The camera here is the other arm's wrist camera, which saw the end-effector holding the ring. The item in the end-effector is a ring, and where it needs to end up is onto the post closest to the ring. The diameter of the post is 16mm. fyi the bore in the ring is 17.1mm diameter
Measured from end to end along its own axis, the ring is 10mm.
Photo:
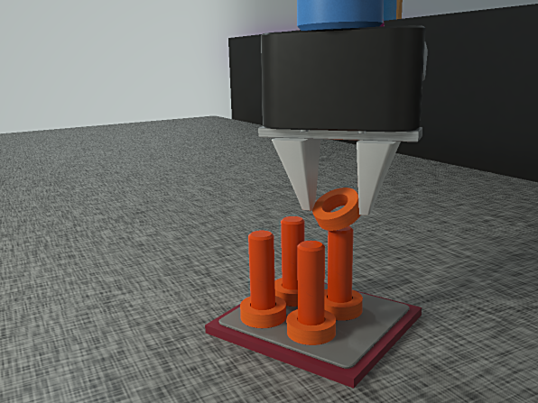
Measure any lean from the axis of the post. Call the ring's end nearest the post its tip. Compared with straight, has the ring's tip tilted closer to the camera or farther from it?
Farther from the camera.
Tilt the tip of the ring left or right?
Left
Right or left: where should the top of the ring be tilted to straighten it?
right
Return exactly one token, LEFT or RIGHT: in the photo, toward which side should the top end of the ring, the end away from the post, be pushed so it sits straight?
RIGHT
